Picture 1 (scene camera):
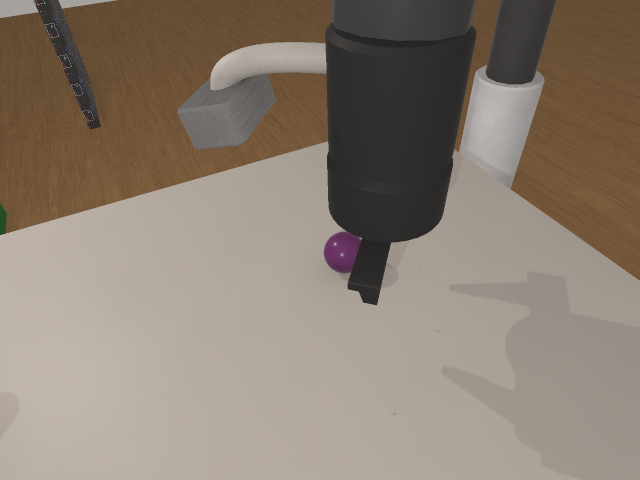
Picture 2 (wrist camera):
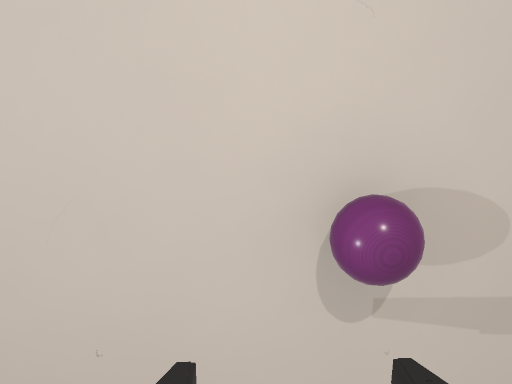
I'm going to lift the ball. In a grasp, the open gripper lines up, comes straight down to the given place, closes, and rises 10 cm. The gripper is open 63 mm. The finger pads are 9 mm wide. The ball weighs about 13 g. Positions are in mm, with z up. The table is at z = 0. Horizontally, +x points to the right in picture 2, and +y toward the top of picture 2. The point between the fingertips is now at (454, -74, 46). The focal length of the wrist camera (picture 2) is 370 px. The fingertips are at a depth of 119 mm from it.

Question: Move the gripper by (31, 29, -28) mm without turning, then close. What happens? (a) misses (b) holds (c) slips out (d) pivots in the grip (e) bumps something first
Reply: b

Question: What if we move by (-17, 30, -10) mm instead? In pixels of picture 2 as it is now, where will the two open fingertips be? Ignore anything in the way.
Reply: (146, 275) and (337, 273)

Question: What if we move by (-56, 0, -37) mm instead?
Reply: (70, 314) and (223, 312)
